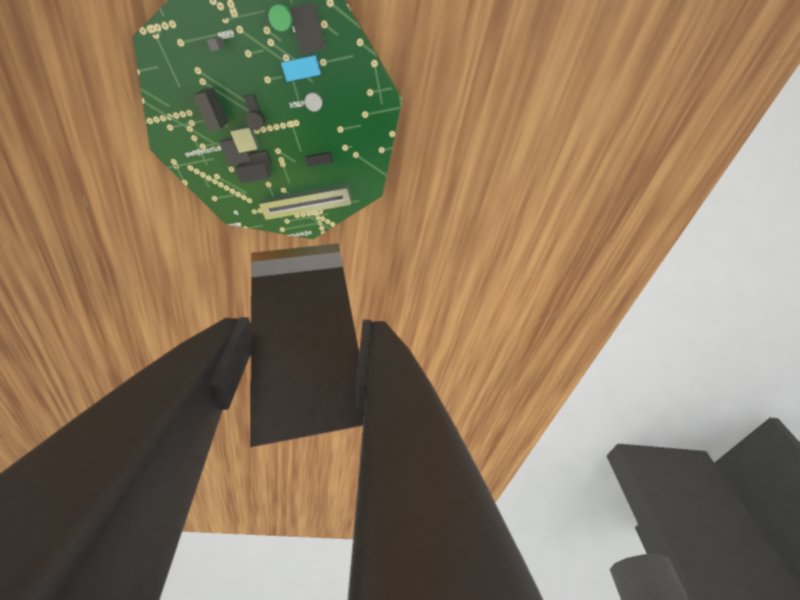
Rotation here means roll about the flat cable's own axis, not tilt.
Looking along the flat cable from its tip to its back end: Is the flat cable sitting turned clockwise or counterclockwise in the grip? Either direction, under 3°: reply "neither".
neither
